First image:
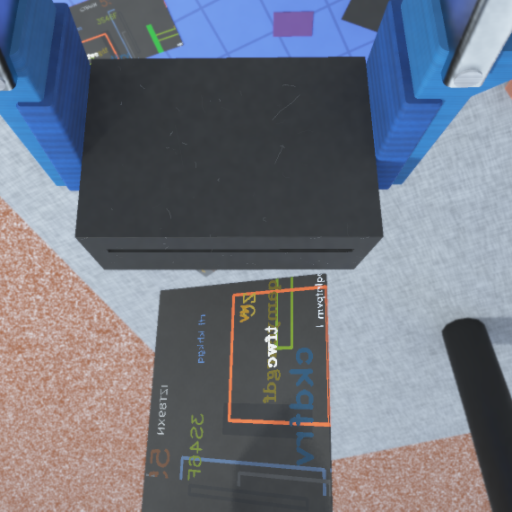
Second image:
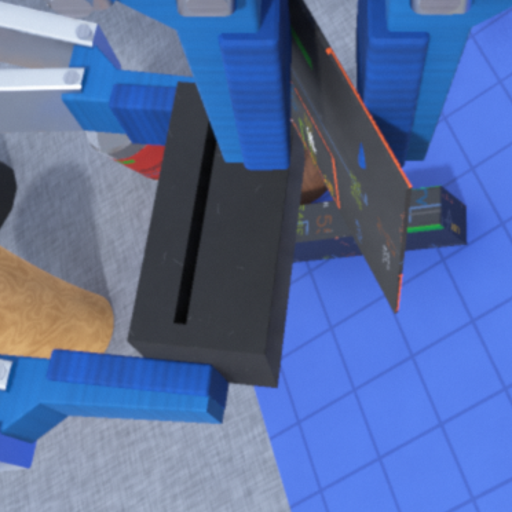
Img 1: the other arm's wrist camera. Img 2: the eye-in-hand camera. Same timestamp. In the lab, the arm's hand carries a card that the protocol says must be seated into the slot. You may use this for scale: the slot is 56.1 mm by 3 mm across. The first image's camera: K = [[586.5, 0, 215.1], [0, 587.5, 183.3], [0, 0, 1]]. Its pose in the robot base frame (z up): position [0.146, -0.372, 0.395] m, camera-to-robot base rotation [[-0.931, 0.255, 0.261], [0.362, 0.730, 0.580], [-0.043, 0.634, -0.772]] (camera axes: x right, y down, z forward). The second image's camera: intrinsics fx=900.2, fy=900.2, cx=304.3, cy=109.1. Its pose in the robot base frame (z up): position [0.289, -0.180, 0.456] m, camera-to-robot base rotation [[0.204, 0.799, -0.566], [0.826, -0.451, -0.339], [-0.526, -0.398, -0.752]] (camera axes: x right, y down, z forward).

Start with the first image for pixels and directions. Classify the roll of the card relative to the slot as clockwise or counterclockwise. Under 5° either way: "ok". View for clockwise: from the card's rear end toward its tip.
Counterclockwise

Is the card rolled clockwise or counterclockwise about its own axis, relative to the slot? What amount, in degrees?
Counterclockwise, 33°

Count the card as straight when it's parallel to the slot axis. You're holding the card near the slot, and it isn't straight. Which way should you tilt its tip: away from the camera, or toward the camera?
toward

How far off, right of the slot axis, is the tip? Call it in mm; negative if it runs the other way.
1.6

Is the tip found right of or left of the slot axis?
Right

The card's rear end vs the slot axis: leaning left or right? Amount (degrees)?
Left, 3°

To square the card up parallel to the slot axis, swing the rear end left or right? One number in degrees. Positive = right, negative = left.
3

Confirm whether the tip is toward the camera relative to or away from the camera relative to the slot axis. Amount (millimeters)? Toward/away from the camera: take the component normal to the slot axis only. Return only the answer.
Away, 33.0 mm

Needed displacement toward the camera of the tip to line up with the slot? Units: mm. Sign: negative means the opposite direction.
33.0

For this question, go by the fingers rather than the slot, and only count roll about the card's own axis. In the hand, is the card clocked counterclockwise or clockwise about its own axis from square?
Counterclockwise
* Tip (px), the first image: [236, 282]
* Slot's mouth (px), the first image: [229, 250]
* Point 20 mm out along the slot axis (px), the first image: [230, 341]
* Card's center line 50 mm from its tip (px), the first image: [229, 482]
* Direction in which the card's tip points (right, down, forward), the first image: [0.05, -0.92, 0.39]
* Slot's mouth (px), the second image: [200, 205]
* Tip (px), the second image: [340, 209]
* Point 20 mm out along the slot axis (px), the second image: [187, 173]
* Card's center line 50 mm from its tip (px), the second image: [330, 126]
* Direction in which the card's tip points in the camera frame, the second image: [0.07, 0.40, 0.91]
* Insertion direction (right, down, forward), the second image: [0.04, 0.44, 0.90]
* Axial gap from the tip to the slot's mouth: 0.7 mm
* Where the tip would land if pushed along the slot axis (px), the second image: [340, 210]
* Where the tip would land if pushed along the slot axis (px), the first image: [236, 280]
